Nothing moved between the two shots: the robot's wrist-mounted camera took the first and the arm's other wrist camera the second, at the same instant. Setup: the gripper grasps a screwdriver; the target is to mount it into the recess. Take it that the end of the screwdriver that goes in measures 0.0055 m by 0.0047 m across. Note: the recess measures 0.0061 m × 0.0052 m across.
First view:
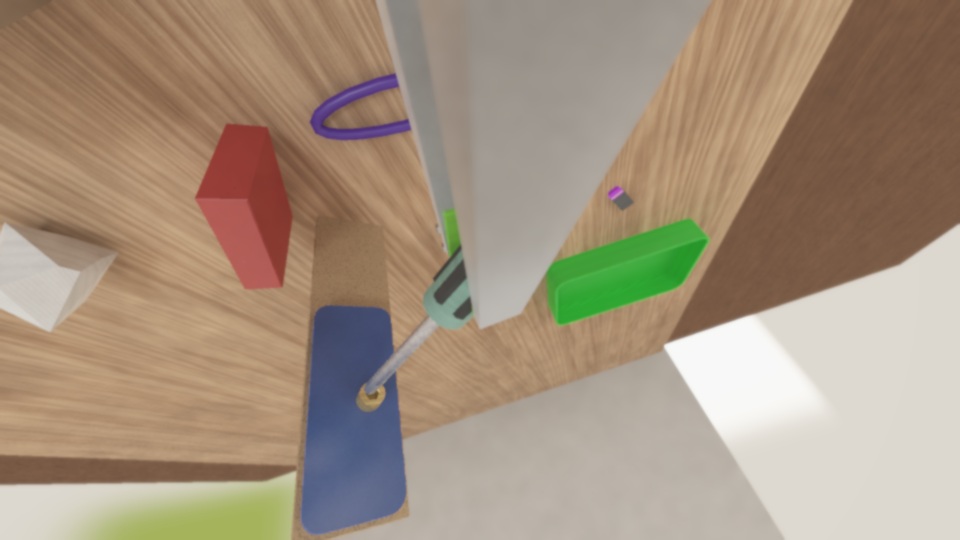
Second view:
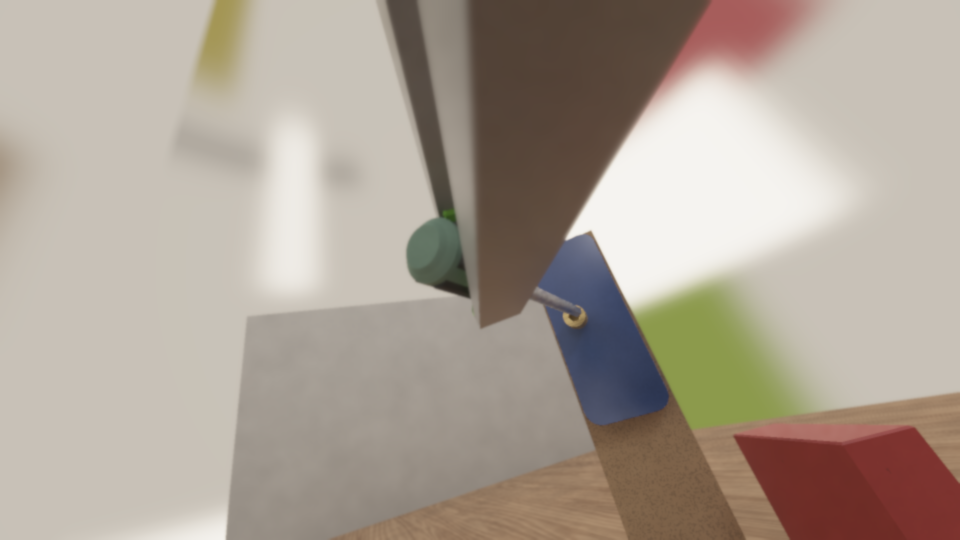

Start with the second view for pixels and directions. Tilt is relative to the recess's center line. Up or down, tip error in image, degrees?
Up 3°
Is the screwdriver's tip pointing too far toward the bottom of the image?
No
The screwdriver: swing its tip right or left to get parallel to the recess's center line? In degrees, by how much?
left, 8 degrees
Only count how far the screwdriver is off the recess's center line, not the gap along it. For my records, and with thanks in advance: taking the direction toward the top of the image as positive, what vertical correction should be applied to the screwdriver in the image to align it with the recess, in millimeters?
-1 mm
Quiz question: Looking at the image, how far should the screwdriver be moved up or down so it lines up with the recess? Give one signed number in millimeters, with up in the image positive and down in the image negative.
-1 mm
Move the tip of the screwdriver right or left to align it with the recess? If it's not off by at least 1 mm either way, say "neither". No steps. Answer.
left
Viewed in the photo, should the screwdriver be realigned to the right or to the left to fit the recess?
Left
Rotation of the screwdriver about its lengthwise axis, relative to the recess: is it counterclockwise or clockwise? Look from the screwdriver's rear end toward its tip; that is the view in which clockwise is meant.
counterclockwise
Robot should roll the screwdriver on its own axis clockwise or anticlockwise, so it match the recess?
clockwise
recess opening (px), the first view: (372, 393)
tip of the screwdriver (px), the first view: (369, 389)
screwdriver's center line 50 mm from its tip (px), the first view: (422, 332)
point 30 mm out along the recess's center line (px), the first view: (390, 365)
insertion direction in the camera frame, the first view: [-0.44, 0.62, 0.65]
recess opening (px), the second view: (574, 315)
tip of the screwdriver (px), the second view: (576, 311)
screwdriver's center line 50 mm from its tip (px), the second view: (533, 293)
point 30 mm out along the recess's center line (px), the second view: (560, 301)
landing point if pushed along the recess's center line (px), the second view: (578, 313)
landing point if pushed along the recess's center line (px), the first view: (366, 393)
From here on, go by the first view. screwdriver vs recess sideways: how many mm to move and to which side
2 mm, right
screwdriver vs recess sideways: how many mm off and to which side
2 mm, left
